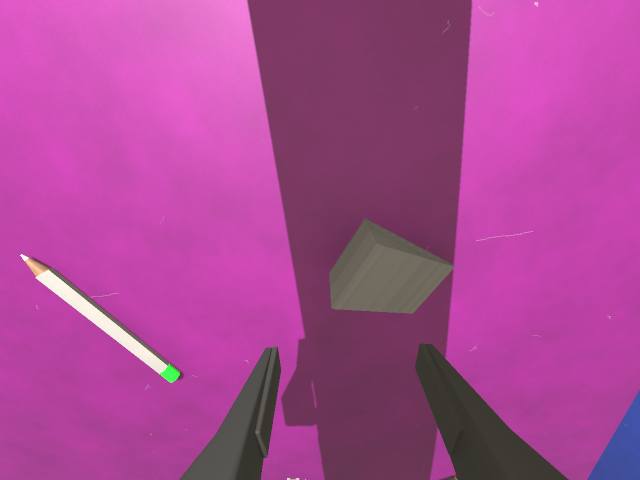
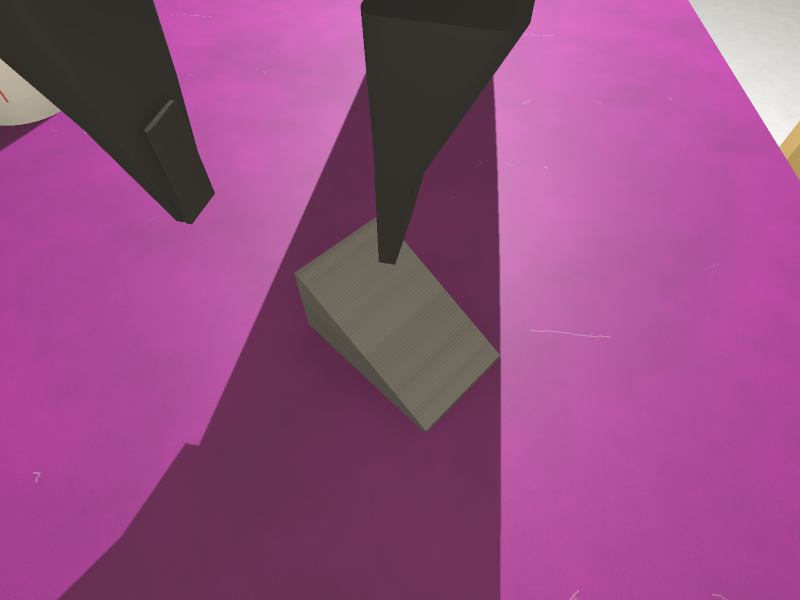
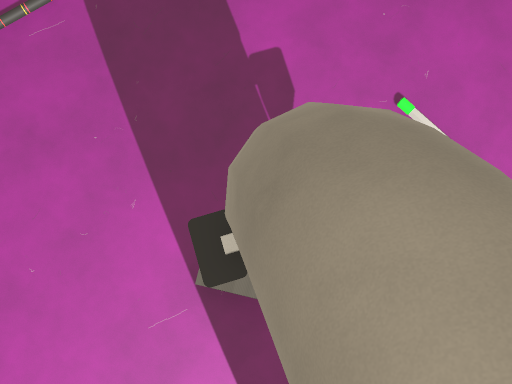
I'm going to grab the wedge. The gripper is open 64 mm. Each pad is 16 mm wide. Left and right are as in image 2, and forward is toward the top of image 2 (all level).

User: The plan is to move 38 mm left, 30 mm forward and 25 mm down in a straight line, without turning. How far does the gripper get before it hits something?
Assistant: All the way
